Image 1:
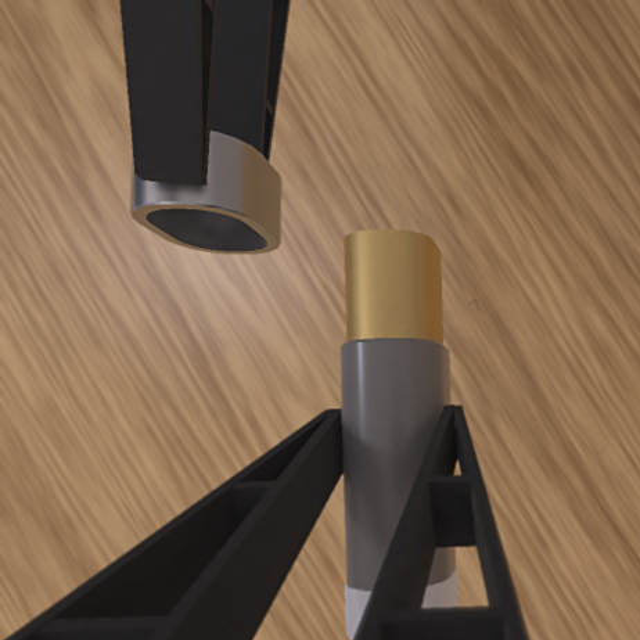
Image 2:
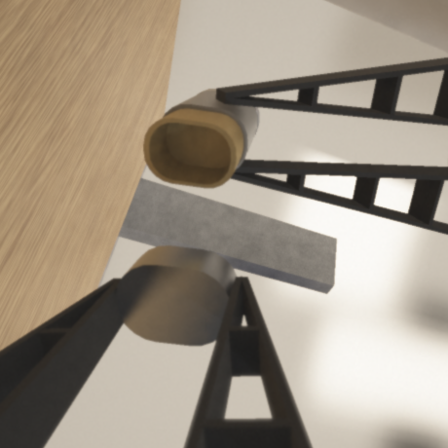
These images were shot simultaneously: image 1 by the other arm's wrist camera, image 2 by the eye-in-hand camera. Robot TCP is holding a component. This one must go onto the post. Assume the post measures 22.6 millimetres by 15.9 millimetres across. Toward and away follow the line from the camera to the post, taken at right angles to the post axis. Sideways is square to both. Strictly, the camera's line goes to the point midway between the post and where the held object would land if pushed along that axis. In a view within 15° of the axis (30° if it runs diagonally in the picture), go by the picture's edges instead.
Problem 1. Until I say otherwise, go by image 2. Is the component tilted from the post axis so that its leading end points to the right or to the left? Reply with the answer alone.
right

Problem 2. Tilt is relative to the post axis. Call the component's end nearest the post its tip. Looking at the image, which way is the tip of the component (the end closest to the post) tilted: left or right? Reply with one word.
right

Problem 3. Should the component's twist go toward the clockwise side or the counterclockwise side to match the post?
clockwise

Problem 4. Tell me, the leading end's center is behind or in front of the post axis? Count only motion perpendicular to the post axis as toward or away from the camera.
behind

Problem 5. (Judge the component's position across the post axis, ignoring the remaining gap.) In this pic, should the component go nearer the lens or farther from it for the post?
Nearer

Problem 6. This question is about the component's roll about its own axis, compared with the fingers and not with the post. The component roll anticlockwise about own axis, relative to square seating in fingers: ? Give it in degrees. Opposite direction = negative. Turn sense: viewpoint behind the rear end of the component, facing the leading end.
-7
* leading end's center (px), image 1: (210, 232)
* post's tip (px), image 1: (394, 247)
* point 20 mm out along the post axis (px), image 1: (391, 141)
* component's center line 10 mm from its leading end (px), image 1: (211, 179)
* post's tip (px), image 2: (190, 154)
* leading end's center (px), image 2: (186, 284)
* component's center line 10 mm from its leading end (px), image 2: (176, 301)
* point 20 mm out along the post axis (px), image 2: (171, 174)
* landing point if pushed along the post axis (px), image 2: (189, 278)
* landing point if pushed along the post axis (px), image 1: (211, 250)

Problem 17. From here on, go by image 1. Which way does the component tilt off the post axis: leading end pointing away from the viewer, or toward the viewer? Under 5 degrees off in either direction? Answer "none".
none

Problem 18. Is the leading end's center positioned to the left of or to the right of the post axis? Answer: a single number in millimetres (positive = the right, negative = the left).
-32.3
